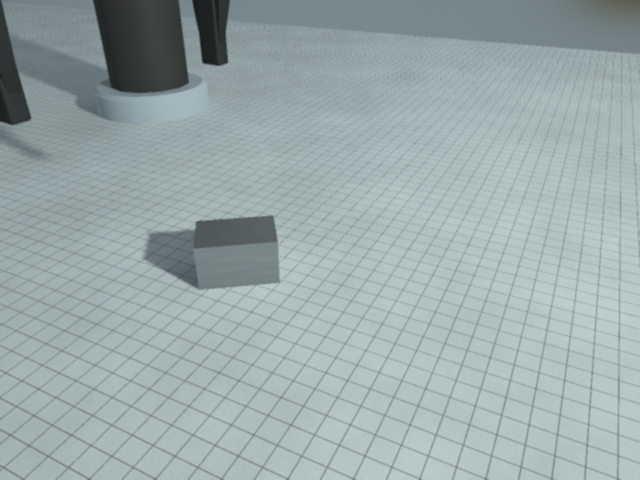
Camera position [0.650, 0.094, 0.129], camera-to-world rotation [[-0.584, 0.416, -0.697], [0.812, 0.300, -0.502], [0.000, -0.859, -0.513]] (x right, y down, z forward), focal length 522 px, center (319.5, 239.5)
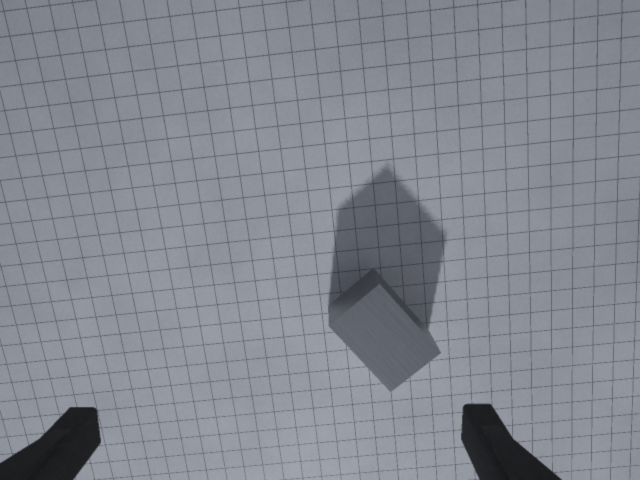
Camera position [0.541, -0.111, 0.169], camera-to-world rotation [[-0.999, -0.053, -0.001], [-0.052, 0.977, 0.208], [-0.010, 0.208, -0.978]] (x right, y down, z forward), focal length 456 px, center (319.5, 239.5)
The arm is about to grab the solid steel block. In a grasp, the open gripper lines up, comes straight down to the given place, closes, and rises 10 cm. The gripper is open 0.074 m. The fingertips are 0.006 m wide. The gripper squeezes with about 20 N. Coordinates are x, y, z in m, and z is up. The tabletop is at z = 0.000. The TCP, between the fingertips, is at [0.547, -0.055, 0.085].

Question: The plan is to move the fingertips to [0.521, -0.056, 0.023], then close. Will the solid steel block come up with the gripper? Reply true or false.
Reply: false
